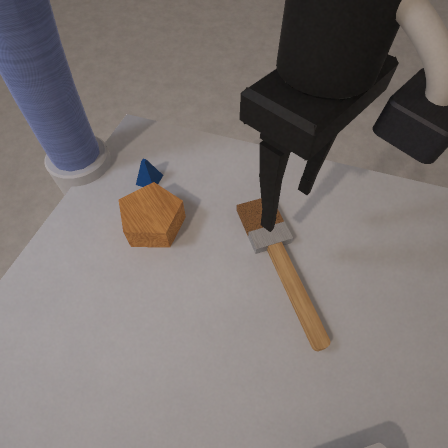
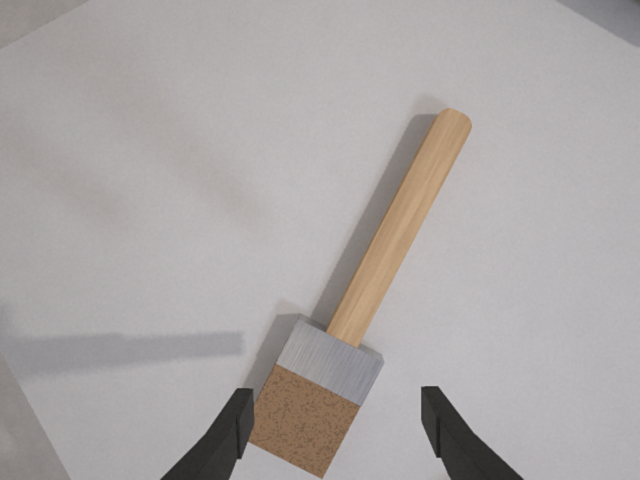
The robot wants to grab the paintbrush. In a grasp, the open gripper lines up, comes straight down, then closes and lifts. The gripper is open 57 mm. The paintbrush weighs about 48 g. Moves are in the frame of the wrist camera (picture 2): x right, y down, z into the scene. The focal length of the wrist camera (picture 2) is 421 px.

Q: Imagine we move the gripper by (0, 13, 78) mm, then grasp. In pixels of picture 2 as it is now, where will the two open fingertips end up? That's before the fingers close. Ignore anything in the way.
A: (276, 371) and (384, 370)

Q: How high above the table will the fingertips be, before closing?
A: 8 mm

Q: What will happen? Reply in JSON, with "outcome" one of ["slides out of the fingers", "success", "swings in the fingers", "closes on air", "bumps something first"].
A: {"outcome": "bumps something first"}

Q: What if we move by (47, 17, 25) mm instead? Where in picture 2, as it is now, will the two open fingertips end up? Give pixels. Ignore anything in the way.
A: (379, 422) and (522, 421)
